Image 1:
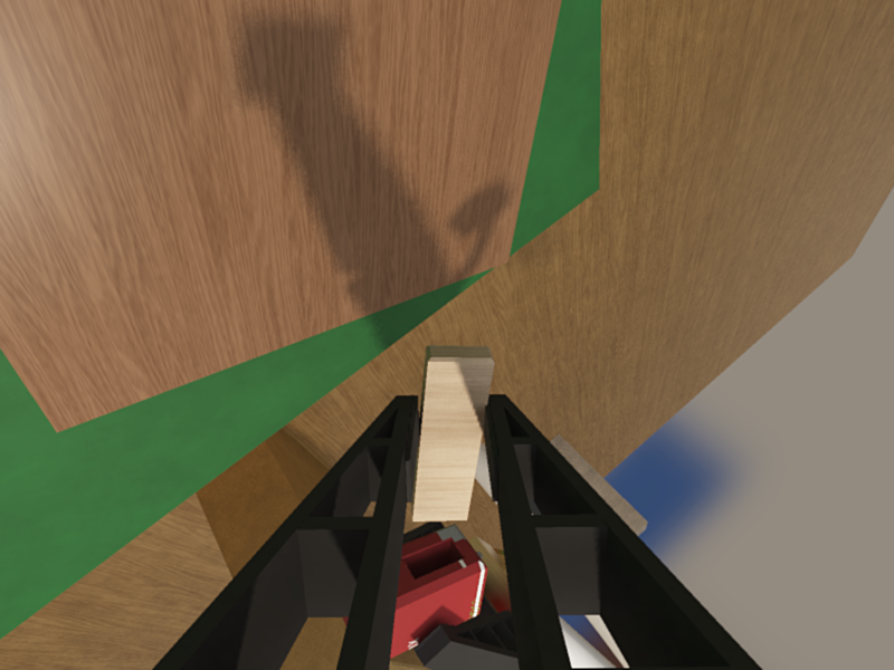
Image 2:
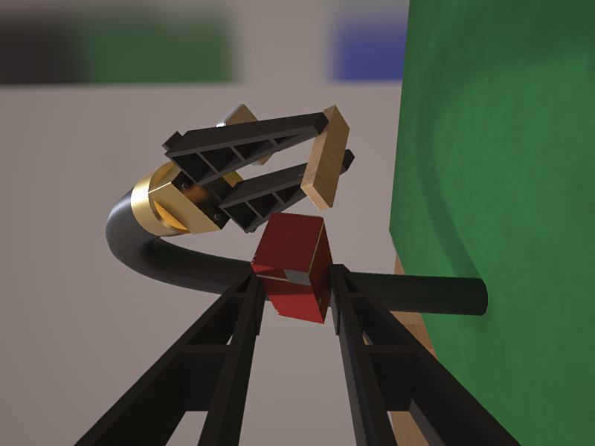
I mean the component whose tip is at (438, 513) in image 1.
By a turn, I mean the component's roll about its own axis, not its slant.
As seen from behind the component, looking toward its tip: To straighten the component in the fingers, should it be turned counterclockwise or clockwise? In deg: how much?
6° clockwise

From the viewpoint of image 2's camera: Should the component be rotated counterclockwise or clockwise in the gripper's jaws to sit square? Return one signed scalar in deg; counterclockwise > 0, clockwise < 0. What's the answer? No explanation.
6

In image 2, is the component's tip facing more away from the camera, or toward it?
Toward
